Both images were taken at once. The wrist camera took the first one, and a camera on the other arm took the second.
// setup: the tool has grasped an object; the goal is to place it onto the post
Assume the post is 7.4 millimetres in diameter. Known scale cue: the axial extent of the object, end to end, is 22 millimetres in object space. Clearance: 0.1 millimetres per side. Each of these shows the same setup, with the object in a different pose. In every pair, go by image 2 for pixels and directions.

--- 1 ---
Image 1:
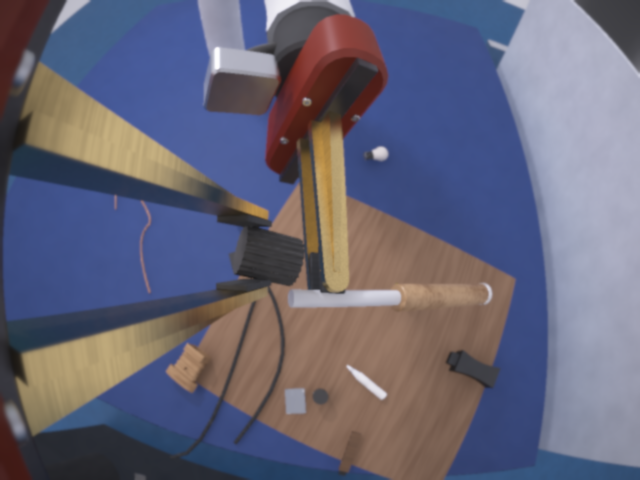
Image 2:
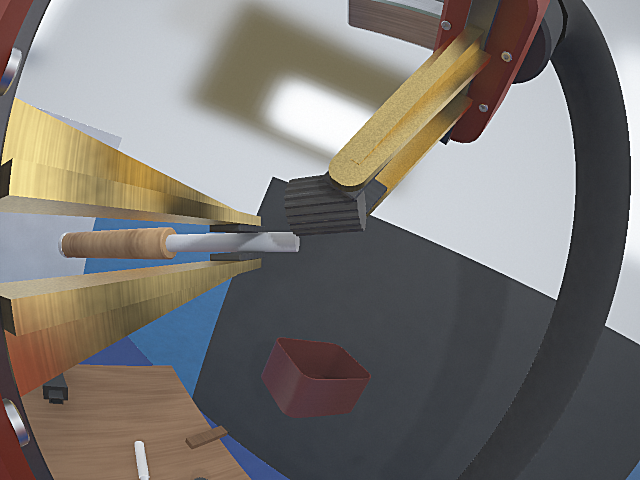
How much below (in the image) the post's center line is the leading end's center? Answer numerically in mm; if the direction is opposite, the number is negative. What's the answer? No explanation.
-12
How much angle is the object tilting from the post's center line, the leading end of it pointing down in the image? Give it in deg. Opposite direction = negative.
3.7
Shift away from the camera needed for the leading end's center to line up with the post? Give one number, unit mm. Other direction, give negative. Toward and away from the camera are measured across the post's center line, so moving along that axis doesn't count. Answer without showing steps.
11
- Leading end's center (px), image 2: [295, 207]
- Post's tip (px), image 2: [297, 241]
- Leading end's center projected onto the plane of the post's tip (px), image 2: [289, 207]

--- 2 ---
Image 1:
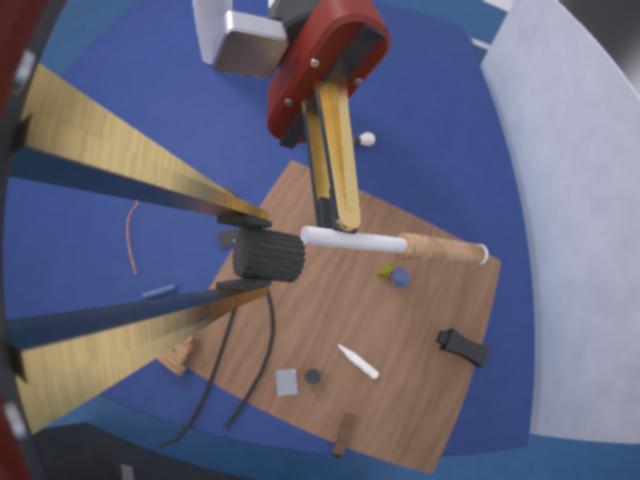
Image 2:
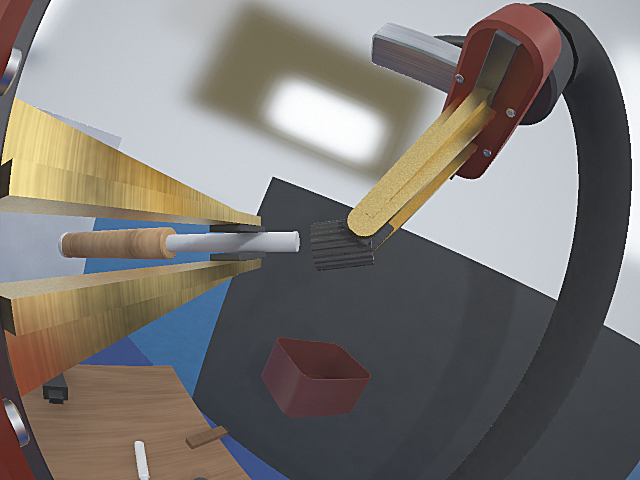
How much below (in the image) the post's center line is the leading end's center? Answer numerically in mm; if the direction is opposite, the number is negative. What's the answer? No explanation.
2
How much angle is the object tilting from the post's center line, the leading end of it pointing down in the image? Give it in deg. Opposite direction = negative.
6.4
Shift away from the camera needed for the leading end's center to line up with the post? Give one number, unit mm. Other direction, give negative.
-10
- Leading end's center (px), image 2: [316, 247]
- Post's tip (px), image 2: [297, 241]
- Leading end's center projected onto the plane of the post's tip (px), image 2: [302, 247]

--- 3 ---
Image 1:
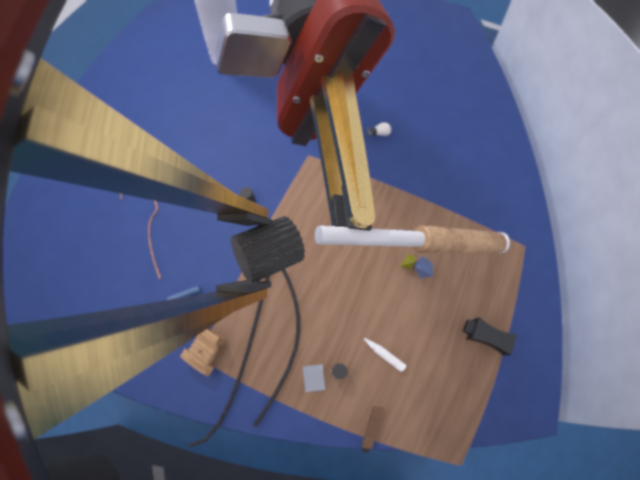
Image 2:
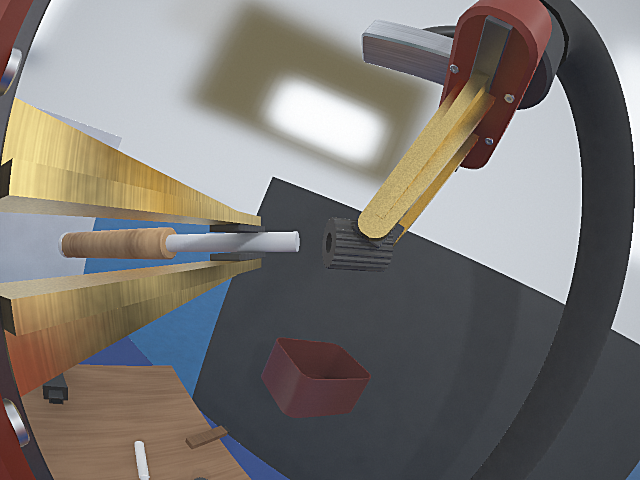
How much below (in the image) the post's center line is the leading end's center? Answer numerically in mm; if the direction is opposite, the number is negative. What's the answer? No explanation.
1
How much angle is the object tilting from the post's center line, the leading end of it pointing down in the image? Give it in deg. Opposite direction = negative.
-5.5
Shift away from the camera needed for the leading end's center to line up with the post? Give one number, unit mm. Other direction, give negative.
-2
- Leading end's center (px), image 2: [328, 242]
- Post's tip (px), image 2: [297, 241]
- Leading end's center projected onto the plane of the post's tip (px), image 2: [298, 243]

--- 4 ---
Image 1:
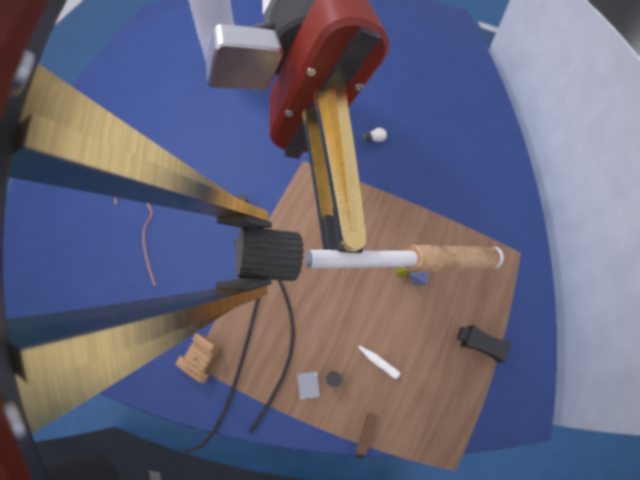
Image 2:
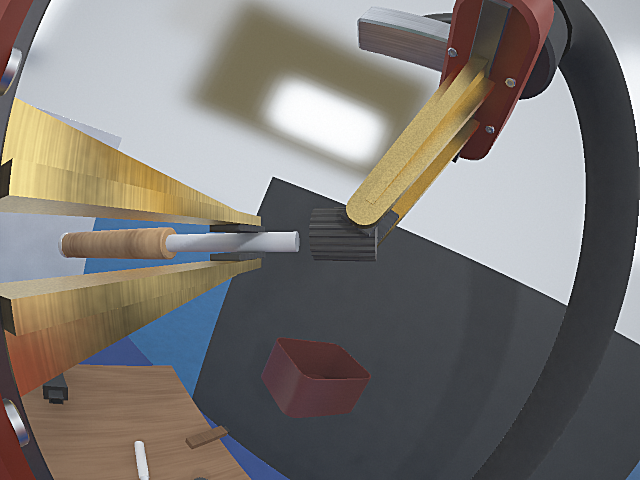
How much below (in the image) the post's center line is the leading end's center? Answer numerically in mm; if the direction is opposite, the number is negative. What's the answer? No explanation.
-3
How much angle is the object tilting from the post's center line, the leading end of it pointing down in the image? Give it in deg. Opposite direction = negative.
-1.0
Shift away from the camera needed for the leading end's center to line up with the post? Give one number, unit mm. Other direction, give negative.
0
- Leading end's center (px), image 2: [315, 234]
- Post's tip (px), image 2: [297, 241]
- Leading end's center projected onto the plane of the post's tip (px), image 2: [297, 234]
